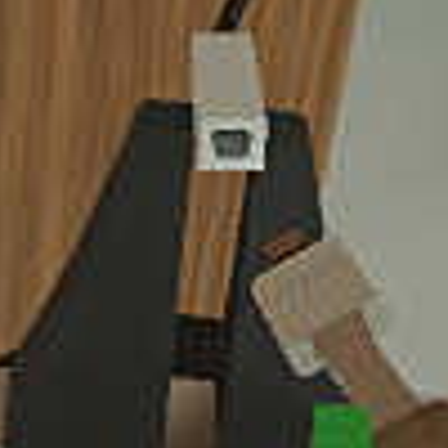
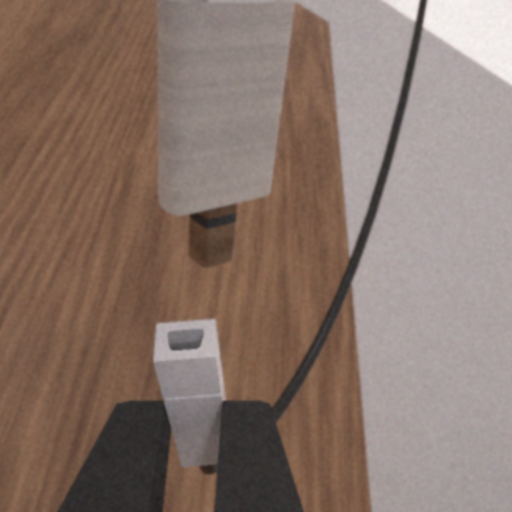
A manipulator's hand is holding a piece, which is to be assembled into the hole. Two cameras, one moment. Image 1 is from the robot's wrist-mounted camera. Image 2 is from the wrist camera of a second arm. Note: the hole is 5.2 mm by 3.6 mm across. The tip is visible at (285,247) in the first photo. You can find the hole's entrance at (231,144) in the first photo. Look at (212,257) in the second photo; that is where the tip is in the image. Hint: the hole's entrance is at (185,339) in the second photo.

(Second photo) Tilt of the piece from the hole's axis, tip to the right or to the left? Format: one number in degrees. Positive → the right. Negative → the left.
-9
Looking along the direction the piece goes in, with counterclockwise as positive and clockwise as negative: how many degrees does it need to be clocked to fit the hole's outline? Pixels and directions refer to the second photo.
-29°
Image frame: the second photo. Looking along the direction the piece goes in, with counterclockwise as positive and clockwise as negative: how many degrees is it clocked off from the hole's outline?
29°
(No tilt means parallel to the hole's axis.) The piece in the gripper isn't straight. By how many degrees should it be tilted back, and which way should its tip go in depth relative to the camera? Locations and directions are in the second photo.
5°, tip away from the camera
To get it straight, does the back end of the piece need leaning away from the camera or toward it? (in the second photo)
Toward the camera
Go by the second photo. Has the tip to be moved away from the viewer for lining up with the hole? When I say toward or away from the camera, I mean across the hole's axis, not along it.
yes
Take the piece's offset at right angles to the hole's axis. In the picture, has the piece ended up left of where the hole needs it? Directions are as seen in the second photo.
No
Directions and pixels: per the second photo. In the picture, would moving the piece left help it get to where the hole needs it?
Yes
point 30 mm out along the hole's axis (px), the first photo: (245,257)
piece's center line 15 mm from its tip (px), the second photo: (221,126)
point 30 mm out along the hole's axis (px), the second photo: (148,149)
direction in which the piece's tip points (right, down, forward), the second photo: [-0.12, 0.80, 0.59]
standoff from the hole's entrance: 18.9 mm
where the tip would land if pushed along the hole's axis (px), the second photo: (225,362)
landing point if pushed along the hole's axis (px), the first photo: (274,178)
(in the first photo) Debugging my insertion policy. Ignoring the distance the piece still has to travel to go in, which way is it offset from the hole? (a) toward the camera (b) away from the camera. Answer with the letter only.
b
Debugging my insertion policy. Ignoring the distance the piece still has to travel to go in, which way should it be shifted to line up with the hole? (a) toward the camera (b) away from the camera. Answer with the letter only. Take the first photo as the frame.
a
